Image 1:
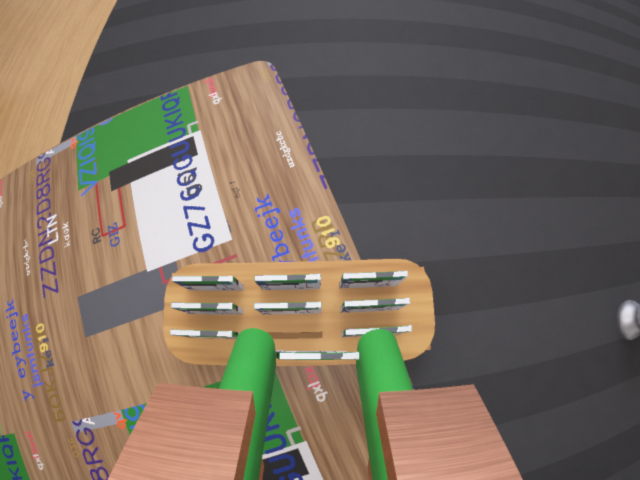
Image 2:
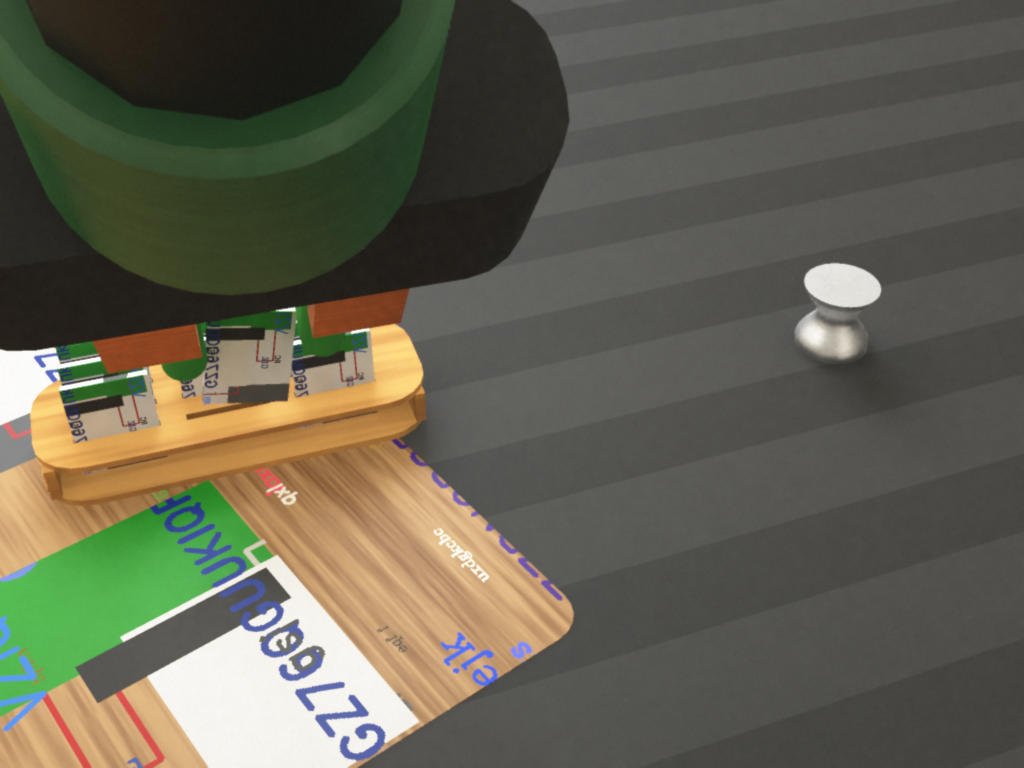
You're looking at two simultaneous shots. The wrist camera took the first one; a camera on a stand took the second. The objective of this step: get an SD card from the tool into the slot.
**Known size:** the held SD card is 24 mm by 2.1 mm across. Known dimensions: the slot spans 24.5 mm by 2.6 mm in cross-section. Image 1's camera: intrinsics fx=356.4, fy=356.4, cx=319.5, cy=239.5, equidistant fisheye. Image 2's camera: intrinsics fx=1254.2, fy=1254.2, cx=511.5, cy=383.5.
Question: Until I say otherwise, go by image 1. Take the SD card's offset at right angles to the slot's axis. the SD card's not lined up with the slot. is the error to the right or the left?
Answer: to the right

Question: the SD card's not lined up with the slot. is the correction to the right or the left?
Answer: to the left

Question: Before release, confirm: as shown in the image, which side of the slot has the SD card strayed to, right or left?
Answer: Right

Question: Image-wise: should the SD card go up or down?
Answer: Up

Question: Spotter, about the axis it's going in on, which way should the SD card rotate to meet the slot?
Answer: Counterclockwise

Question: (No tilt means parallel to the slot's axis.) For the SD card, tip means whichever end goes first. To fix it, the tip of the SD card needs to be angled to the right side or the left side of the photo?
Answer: It needs to be angled to the right side.
